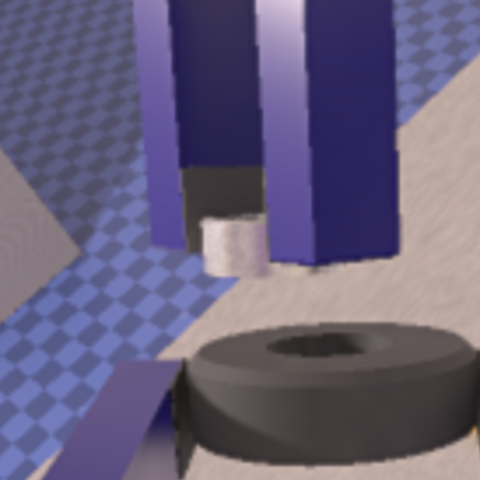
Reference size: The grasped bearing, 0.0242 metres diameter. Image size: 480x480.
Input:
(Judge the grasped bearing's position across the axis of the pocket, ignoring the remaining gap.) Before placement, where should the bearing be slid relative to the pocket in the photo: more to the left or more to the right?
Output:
It should be slid more to the right.
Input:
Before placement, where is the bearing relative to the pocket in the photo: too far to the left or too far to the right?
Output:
It's too far to the left.
